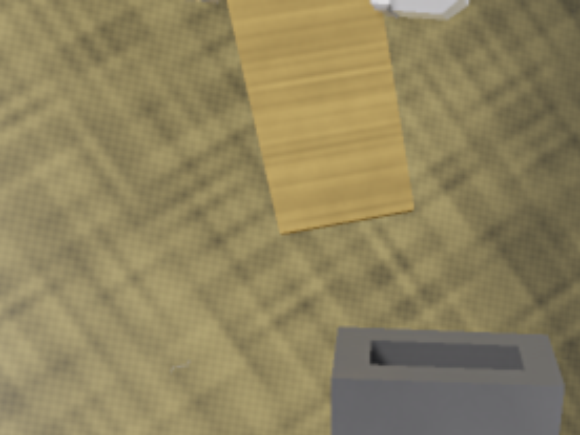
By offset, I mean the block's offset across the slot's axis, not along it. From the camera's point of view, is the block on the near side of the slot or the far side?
The far side.
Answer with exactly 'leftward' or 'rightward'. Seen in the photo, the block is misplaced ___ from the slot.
leftward
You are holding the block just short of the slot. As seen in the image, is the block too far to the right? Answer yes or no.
No
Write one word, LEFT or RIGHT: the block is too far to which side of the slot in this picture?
LEFT
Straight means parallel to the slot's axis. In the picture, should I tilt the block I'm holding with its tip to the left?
Yes
